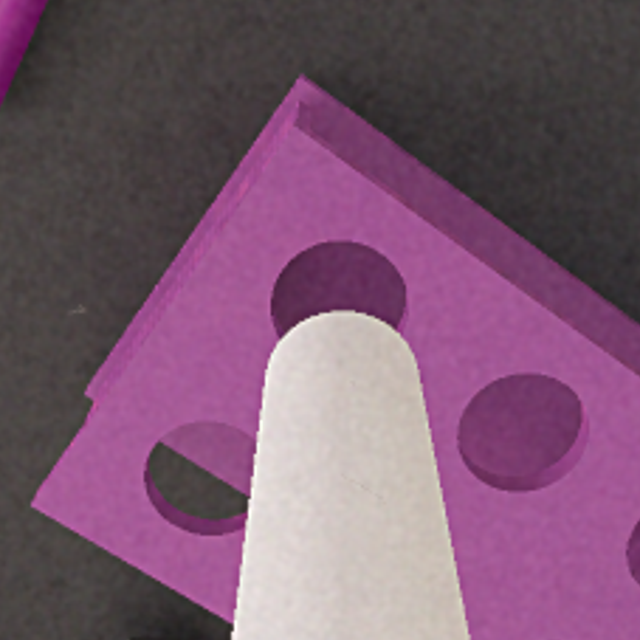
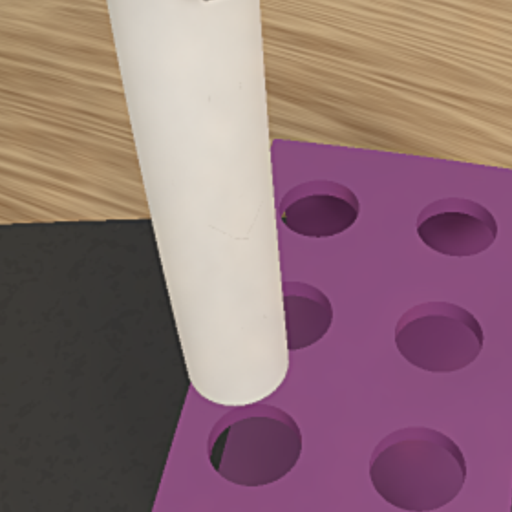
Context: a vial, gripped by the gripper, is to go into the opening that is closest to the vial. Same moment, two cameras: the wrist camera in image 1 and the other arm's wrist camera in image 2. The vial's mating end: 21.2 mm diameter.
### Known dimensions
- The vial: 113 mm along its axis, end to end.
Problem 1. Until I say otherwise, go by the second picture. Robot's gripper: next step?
It's lined up and straight, so guide it straight in.
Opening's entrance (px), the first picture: [339, 307]
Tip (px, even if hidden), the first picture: [342, 381]
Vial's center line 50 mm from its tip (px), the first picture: [348, 574]
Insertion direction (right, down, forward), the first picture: [0.00, -0.42, 0.91]
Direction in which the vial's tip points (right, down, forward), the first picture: [0.00, -0.42, 0.91]
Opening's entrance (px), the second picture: [254, 443]
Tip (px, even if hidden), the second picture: [238, 365]
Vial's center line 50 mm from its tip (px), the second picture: [210, 195]
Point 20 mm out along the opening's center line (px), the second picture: [246, 397]
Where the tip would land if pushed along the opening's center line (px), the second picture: [252, 444]
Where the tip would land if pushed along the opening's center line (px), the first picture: [339, 305]
